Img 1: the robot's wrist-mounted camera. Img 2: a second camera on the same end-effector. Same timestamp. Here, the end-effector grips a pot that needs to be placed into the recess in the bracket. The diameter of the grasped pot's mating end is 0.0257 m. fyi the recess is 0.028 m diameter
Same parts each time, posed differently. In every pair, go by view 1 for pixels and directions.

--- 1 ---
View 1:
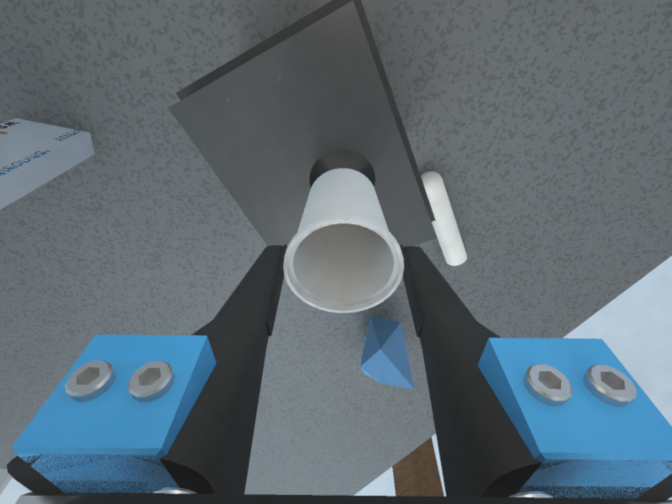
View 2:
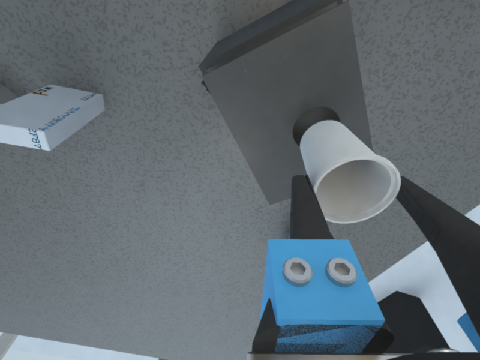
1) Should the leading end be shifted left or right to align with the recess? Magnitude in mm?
0 mm
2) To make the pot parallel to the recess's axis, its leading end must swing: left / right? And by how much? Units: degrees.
0 degrees
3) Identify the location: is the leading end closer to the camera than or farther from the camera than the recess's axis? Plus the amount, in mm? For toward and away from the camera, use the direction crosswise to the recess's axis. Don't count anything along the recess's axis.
0 mm
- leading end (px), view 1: [342, 200]

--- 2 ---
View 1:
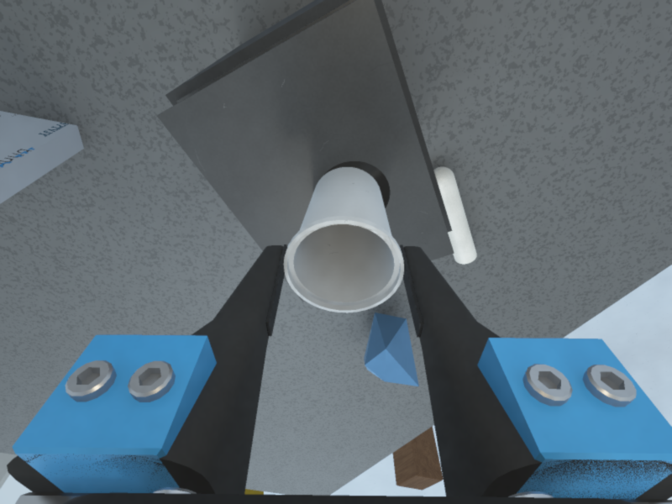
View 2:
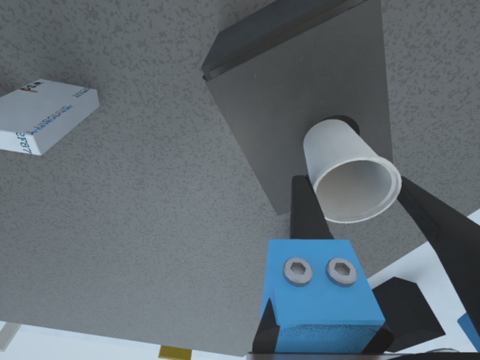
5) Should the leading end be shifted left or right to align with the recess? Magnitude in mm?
right, 2 mm
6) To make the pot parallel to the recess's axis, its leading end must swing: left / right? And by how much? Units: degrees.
left, 2 degrees
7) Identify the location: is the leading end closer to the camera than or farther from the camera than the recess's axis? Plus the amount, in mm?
farther, 1 mm
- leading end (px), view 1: [347, 199]

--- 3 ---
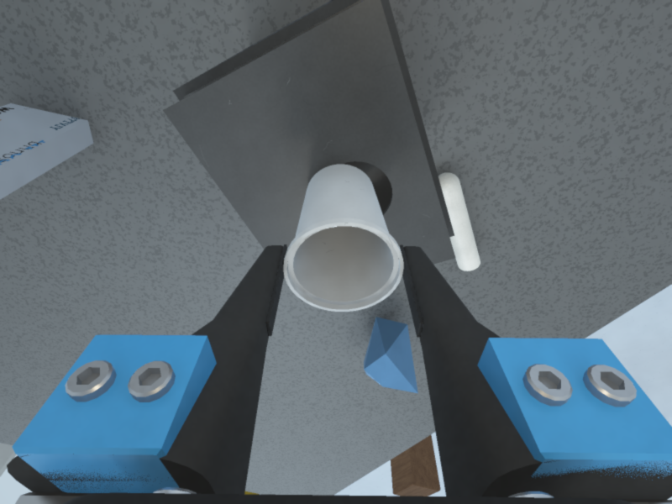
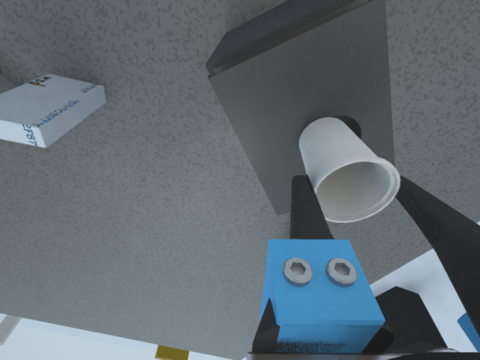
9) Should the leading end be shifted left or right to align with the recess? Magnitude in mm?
right, 6 mm
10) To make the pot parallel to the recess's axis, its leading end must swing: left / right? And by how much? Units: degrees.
right, 3 degrees
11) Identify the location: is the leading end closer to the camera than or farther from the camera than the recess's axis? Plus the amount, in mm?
0 mm
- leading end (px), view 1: [340, 196]

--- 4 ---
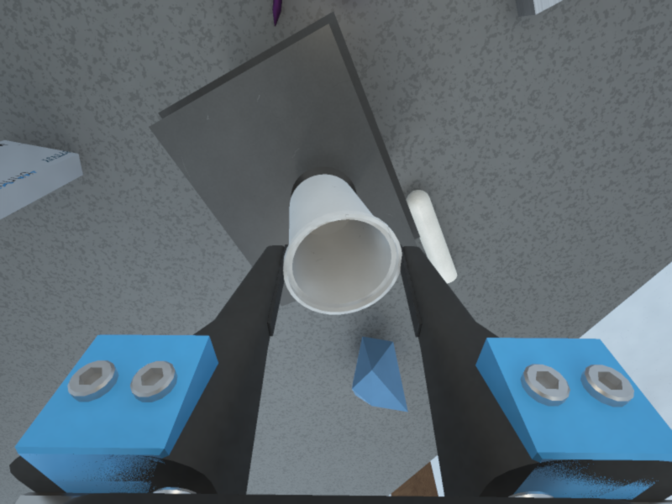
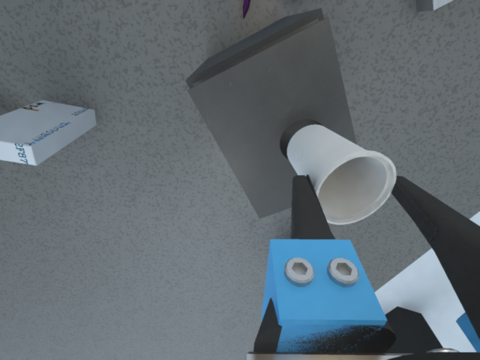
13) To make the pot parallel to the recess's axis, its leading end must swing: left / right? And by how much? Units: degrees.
right, 9 degrees
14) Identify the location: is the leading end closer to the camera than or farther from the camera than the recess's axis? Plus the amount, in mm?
closer, 3 mm
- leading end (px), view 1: [323, 206]
